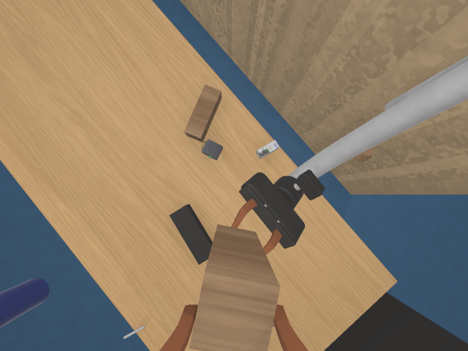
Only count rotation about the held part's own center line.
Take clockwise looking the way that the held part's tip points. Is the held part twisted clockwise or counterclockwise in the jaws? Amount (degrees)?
Clockwise, 11 deg
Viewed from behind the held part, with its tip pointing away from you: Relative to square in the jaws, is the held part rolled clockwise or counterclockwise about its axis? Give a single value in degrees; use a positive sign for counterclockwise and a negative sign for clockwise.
-11
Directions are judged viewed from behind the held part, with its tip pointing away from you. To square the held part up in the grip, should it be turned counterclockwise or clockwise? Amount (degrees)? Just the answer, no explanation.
Counterclockwise, 11 deg
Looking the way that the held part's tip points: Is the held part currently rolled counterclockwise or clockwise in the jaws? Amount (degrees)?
Clockwise, 11 deg
